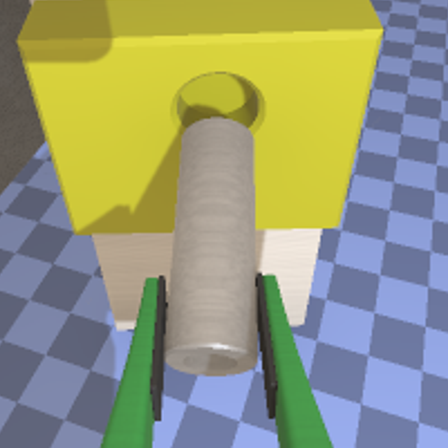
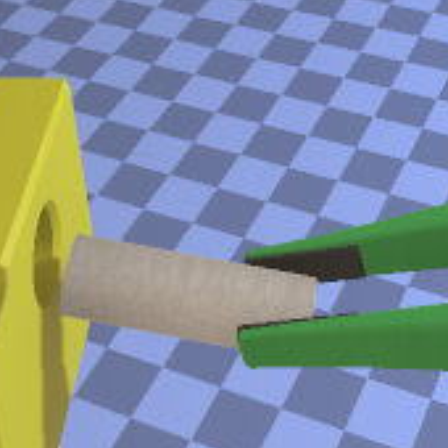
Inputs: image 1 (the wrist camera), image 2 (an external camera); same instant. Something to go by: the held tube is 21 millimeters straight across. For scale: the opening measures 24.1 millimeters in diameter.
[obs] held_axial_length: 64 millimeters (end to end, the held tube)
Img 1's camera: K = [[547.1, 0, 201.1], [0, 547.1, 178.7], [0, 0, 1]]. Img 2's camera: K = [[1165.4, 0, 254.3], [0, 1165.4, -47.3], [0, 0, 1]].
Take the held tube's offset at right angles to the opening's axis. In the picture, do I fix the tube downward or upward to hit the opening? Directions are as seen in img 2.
Fix it upward in the picture.

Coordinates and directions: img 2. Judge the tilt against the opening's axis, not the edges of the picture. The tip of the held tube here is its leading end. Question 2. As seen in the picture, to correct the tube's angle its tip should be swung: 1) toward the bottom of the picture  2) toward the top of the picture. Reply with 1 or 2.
1

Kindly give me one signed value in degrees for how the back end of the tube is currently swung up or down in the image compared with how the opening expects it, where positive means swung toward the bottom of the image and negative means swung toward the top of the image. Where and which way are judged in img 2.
+9°

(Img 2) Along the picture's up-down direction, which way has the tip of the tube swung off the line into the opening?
Upward

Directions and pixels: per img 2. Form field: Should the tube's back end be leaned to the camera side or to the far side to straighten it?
The back end should be leaned 4° to the camera side.

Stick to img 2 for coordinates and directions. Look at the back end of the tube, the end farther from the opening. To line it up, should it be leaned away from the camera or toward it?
Toward it

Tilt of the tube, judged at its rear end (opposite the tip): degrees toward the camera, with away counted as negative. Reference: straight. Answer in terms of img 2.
-4°

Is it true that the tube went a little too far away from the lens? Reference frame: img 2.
Yes

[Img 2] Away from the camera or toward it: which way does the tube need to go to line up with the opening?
toward
